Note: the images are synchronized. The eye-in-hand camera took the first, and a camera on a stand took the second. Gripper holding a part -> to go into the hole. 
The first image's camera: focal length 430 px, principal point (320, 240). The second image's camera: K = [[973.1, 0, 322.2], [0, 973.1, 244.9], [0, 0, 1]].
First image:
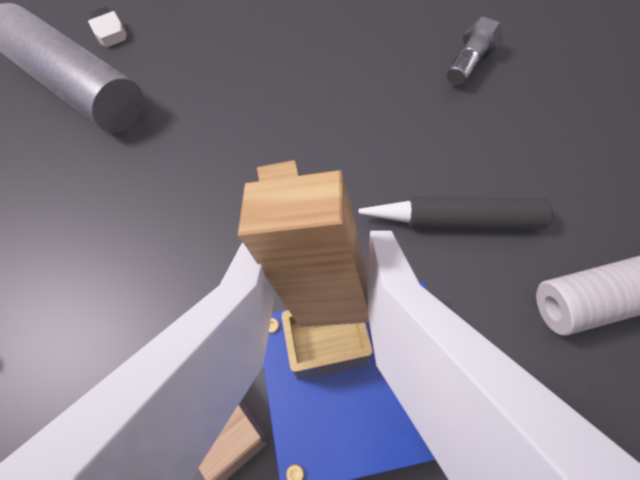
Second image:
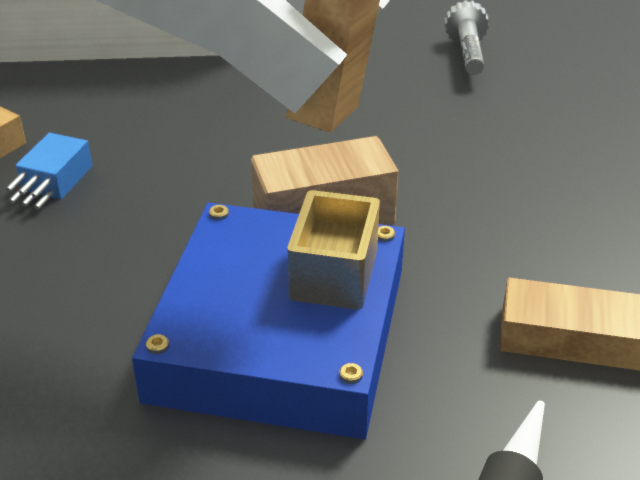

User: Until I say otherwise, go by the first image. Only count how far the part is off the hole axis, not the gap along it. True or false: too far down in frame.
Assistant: True

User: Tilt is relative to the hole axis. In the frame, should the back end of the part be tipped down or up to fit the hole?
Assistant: down

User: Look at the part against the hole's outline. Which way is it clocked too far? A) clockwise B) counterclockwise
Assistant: A

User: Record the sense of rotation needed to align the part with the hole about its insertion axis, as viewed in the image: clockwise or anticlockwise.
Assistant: anticlockwise

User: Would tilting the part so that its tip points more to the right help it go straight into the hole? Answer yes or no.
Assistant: no

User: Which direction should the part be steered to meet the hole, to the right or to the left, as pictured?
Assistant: It should be steered to the left.
